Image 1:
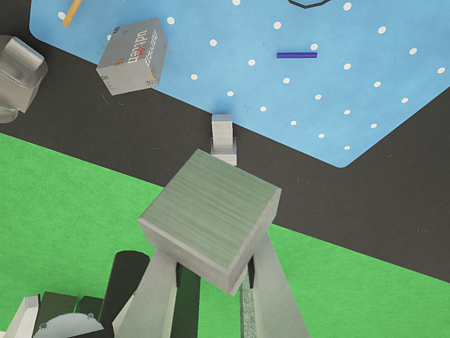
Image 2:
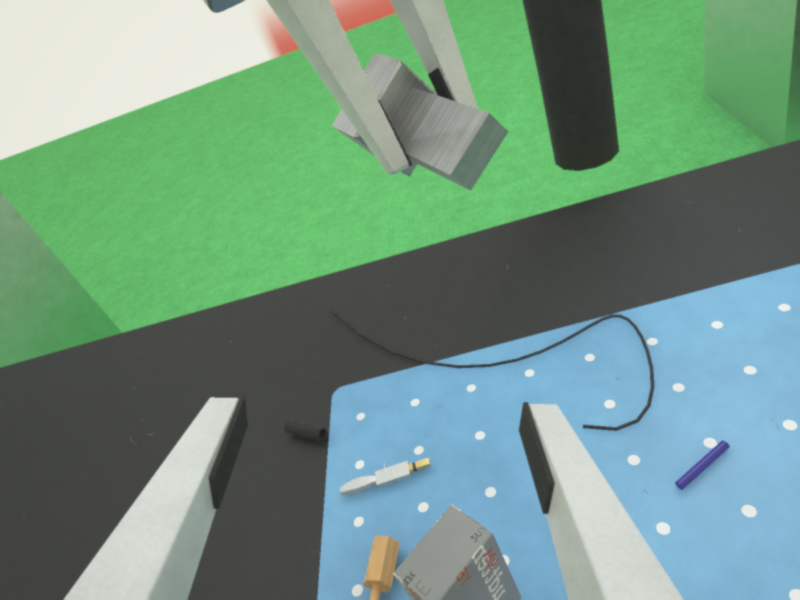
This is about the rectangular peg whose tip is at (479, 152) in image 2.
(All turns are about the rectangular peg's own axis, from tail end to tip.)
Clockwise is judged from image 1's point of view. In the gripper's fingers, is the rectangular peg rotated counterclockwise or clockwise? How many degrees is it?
Clockwise, 32 degrees
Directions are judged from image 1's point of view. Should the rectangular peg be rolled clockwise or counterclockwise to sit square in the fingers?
Counterclockwise
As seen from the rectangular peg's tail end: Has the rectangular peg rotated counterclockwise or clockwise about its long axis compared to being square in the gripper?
Clockwise
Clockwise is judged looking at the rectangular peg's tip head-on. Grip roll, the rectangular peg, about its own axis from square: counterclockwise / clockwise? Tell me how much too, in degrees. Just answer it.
Counterclockwise, 32 degrees
